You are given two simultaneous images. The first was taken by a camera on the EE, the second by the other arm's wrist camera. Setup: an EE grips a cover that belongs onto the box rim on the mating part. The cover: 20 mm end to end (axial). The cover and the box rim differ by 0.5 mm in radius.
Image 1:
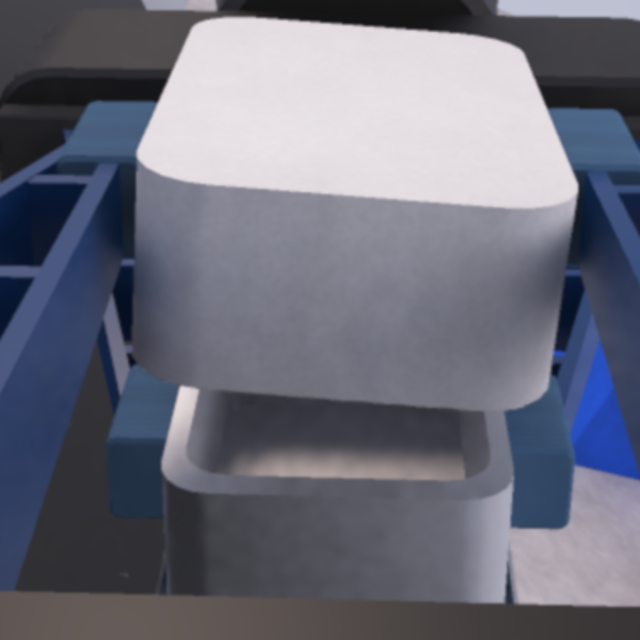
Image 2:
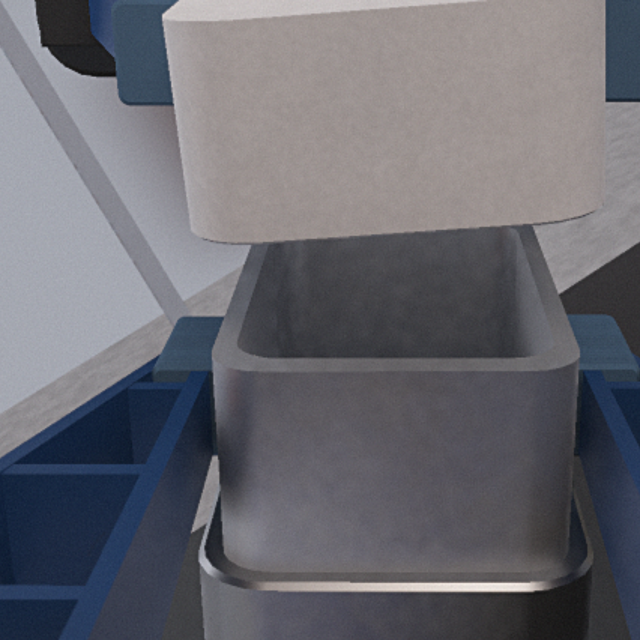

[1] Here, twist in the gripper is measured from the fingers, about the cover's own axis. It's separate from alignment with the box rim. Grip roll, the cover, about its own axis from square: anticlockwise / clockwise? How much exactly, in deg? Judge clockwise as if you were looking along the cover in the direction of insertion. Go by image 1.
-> 0.0°
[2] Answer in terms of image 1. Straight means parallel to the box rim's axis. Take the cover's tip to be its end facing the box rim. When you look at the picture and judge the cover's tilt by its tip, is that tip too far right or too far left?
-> The tip is too far left.
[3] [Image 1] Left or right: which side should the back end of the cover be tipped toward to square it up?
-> Left
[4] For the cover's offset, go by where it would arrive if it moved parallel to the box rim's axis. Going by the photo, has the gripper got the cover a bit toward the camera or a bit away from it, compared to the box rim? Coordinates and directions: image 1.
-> A bit toward the camera, 3.6 mm.
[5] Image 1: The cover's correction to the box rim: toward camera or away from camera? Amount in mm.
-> Away from camera, 3.6 mm.
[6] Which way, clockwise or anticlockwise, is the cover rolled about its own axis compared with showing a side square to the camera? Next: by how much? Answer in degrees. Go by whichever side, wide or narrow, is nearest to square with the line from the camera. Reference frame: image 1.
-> Anticlockwise, 1.4°
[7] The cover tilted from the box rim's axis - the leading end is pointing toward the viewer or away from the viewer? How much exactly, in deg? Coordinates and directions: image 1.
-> Toward, 1.4°
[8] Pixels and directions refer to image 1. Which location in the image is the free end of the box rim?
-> [341, 359]
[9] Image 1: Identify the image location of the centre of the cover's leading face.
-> [342, 269]
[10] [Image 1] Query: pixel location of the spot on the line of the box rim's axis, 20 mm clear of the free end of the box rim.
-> [344, 201]
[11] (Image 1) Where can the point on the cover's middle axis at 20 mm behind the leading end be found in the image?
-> [357, 96]
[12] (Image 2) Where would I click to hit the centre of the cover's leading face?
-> [394, 157]
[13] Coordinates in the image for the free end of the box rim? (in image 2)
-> [395, 280]
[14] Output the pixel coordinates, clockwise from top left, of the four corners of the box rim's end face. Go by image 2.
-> [261, 217], [528, 216], [587, 371], [203, 371]
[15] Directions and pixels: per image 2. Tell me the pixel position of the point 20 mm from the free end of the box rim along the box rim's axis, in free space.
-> [394, 103]
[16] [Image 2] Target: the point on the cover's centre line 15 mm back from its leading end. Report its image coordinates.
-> [385, 20]
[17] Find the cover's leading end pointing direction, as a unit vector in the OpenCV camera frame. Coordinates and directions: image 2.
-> [0.08, 0.91, 0.40]
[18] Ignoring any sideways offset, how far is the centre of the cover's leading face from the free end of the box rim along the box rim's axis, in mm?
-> 13.4 mm
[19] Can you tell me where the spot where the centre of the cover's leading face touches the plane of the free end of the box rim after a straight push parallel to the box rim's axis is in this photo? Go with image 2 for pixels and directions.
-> [395, 270]
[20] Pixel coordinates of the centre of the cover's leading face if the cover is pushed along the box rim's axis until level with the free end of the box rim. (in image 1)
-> [340, 375]
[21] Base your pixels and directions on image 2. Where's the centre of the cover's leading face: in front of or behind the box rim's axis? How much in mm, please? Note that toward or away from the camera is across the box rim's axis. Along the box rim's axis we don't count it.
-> Behind, 3.6 mm
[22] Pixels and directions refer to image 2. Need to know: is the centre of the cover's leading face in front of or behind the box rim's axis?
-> Behind
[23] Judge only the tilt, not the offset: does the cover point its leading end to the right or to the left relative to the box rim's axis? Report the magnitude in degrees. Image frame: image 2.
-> Right, 3.7°
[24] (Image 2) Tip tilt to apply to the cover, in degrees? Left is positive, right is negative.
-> +3.7°
